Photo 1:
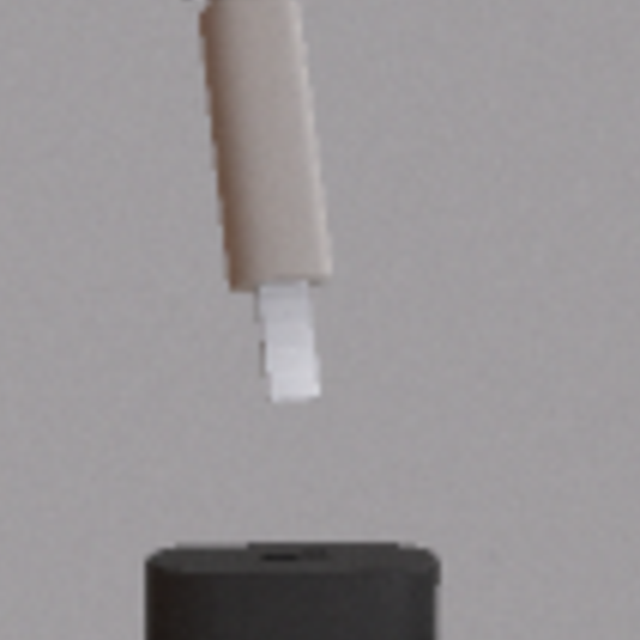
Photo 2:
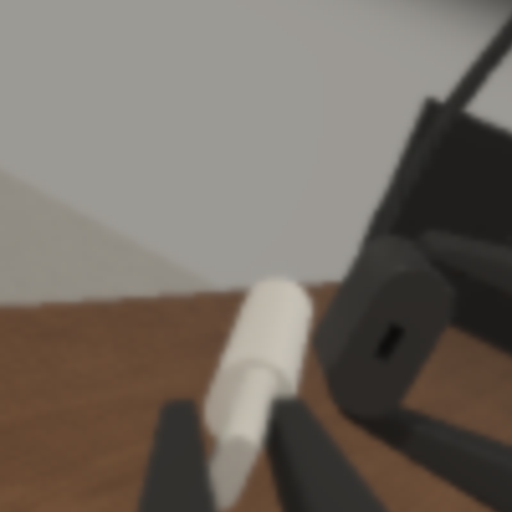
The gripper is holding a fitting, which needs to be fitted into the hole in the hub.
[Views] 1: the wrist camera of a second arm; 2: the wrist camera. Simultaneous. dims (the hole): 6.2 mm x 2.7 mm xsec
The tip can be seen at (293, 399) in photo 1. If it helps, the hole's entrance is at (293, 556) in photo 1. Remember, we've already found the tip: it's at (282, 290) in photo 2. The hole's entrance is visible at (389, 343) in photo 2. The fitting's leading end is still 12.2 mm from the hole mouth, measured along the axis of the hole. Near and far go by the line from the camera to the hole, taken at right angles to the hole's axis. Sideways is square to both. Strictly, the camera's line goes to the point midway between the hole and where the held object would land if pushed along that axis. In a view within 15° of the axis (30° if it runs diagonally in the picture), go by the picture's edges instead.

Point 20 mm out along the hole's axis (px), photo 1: (296, 337)
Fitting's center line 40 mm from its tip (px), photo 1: (251, 40)
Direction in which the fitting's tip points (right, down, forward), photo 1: [0.10, 0.98, -0.15]
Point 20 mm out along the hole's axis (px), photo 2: (414, 388)
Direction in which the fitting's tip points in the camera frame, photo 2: [0.23, -0.15, 0.96]
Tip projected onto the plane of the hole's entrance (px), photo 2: (274, 267)
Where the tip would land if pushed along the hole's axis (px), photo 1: (291, 513)

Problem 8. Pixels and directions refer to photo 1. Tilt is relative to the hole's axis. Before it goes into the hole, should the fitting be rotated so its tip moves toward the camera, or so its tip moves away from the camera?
It should be rotated so its tip moves away from the camera.

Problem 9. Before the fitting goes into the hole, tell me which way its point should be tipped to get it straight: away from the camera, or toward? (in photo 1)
Away

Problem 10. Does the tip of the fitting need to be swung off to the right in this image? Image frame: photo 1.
No.

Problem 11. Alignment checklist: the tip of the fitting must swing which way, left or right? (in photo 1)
left

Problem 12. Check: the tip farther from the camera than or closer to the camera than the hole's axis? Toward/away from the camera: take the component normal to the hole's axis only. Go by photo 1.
Farther

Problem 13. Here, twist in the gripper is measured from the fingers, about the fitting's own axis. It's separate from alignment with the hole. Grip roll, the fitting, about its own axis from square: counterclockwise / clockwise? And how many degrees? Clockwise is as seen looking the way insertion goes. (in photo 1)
Unclear from this view: somewhere between 53° clockwise and 15° clockwise. I'd look again from closer, or from another side.

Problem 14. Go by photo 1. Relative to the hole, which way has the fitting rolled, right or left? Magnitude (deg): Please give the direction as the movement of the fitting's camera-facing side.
Unclear from this view: somewhere between 0° and 38° right. A closer look or another angle would help.

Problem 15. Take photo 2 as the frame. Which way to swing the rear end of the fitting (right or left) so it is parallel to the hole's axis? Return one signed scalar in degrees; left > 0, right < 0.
-10
